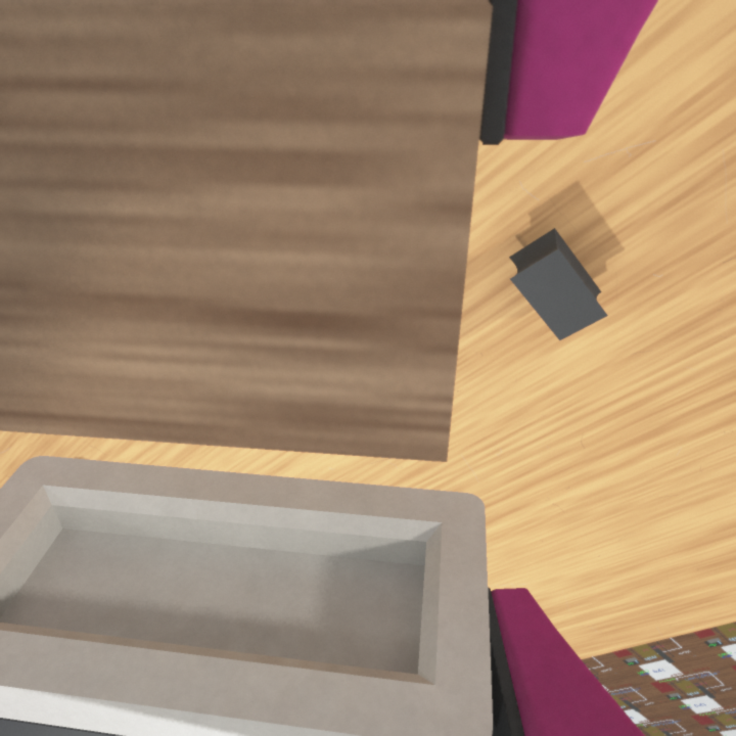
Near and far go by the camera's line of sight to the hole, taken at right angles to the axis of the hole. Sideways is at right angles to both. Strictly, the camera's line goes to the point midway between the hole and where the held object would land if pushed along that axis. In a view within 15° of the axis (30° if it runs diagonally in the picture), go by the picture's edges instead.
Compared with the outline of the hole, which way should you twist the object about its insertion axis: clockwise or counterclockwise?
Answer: Twist it clockwise.
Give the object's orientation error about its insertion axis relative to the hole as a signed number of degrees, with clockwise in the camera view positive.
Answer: -1.7°
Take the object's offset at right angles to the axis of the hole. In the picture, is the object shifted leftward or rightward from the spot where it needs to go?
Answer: It's shifted rightward.
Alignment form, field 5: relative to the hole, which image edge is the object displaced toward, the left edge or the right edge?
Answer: Right edge
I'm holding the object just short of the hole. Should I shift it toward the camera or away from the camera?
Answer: I should shift it toward the camera.
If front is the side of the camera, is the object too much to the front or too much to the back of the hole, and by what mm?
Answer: Too much to the back, 2.2 mm.
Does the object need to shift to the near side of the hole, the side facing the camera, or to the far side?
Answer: near
